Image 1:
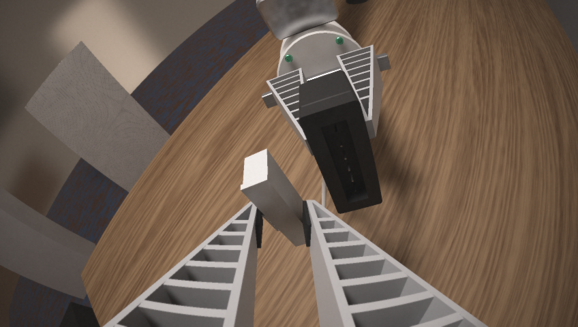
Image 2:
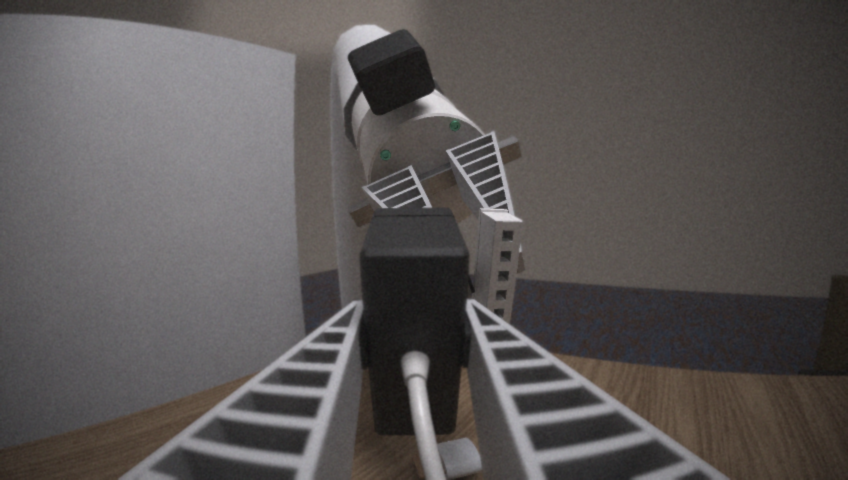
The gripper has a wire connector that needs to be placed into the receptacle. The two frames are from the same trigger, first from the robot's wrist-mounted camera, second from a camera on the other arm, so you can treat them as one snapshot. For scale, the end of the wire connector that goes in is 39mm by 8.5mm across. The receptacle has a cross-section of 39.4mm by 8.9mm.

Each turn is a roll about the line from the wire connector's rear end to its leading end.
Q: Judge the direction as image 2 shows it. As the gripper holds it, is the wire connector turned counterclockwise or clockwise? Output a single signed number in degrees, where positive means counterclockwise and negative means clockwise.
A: -25
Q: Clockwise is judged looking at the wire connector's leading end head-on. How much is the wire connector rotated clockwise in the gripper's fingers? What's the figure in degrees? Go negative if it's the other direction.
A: 25
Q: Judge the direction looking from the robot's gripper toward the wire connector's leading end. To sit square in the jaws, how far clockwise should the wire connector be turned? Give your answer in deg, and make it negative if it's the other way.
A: 25
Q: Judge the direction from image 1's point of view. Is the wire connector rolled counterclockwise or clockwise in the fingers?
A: counterclockwise
